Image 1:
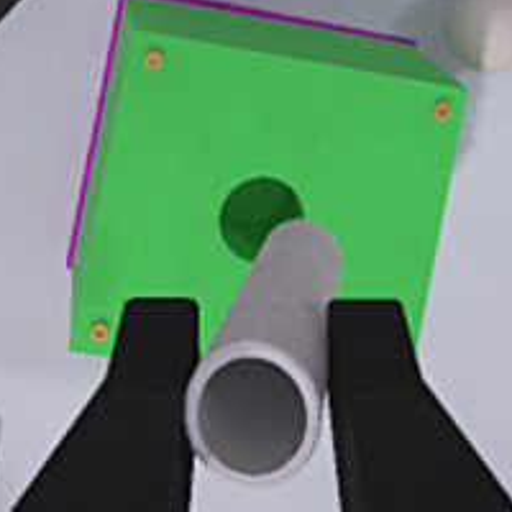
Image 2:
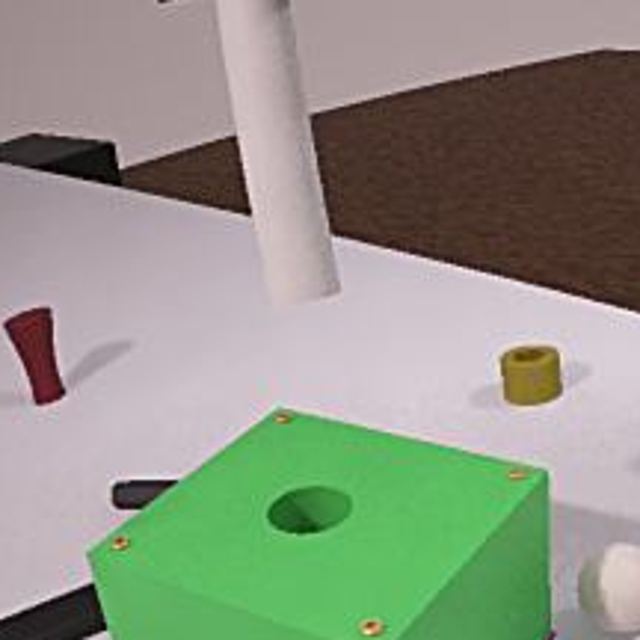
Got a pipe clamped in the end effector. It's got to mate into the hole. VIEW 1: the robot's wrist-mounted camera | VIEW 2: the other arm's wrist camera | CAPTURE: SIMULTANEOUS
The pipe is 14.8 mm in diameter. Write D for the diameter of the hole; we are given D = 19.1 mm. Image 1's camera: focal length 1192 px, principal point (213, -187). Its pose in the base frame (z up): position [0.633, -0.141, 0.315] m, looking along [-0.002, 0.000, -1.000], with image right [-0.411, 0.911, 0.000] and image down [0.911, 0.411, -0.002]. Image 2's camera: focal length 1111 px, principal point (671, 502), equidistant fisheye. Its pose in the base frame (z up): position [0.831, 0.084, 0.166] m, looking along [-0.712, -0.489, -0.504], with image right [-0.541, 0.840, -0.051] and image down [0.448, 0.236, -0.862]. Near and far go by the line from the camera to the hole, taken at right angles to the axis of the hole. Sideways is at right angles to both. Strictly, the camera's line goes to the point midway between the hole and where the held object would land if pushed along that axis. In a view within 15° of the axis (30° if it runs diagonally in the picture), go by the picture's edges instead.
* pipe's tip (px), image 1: (301, 261)
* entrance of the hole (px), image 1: (262, 220)
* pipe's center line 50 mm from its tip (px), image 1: (281, 324)
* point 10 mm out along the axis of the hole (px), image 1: (268, 236)
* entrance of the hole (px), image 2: (310, 509)
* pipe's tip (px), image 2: (306, 299)
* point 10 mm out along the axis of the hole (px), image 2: (304, 469)
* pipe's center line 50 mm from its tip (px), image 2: (261, 58)
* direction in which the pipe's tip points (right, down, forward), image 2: [0.15, 0.94, 0.31]
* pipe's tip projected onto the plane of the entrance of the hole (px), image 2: (328, 489)
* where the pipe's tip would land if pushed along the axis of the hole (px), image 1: (264, 180)
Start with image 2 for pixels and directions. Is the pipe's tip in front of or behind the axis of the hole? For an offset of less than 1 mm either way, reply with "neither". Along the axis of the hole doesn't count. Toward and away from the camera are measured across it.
behind
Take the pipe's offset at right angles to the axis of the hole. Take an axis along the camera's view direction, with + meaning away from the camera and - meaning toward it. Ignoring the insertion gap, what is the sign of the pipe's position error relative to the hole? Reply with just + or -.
+
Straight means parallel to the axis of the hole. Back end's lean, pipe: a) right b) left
b
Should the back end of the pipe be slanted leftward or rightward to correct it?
It should be slanted rightward.
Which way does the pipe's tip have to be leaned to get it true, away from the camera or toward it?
Away
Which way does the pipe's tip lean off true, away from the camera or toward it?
Toward
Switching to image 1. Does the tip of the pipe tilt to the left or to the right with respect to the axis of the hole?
right
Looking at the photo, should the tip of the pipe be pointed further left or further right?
It should be pointed further left.
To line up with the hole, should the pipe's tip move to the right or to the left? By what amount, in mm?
left, 3.9 mm
